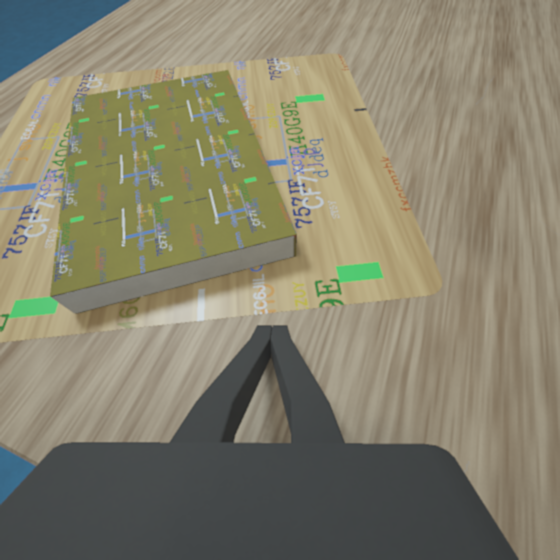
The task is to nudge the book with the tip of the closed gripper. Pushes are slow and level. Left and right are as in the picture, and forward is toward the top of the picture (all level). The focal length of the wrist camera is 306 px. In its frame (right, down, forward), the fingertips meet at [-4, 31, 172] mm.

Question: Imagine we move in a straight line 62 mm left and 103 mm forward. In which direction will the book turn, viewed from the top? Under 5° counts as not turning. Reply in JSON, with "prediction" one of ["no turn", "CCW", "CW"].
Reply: {"prediction": "no turn"}

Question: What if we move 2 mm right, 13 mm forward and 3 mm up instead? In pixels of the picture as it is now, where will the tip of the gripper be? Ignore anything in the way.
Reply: [275, 311]

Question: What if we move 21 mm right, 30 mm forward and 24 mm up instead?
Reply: [310, 265]

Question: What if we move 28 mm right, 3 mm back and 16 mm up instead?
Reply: [326, 328]
